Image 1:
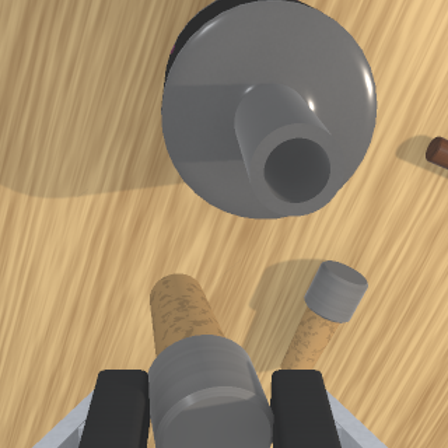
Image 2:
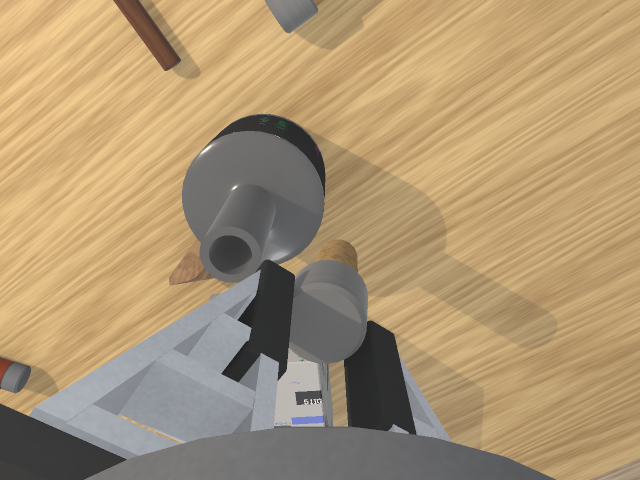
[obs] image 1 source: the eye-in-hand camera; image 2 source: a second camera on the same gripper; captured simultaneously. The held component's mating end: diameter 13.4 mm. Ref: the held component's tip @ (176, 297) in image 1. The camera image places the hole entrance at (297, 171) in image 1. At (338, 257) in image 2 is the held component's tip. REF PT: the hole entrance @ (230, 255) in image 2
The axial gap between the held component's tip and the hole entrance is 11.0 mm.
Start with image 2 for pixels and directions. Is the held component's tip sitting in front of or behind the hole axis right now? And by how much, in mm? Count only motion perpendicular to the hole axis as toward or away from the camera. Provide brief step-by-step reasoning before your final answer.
Image 2: leading end at (338, 257), hole at (230, 255)
Image 1: leading end at (176, 297), hole at (297, 171)
Let g be the gap along the axis, d the offset away from image 2's camera, and s the offset to the right in image 2
s ≈ 32.5 mm
In image 2 it looks -11.7 mm out along the axis: 0.46 g + 0.87 d - 0.19 s = -11.7
In image 1 it looks 11.1 mm out along the axis: 0.33 g - 0.94 d - 0.11 s = 11.1
Solving: g = 10.5 mm, d = -11.9 mm
Answer: in front, 11.9 mm
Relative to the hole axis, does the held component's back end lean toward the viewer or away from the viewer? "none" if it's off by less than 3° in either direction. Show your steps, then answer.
If it were straight, the held component would be seen about 25° from end-on
It's seen about 19° from end-on
Its back end leans 25 - 19 = 6° toward the viewer, so its leading end points away from the viewer
Answer: toward
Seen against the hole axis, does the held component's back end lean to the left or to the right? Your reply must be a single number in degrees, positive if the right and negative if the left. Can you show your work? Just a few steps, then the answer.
Leading end at (338, 257)
30 mm back along its center line: (328, 297)
If it were straight, that would be at (340, 311)
The difference has a component of 14.4 px to the left
At about 4.17 px/mm, that's 14.4 / 4.17 = 3.5 mm
Its back end leans asin(3.5 / 30) = 7° that way, so its leading end points to the right
Answer: -7
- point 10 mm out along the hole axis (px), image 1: (304, 186)
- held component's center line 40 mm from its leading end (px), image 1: (211, 419)
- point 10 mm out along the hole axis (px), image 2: (224, 269)
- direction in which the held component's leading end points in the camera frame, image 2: [0.11, -0.29, 0.95]
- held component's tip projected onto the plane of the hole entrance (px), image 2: (337, 242)
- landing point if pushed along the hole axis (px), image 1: (176, 275)
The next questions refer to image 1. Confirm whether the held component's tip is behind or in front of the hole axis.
behind
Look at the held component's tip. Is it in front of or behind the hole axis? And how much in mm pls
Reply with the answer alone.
behind, 17.9 mm
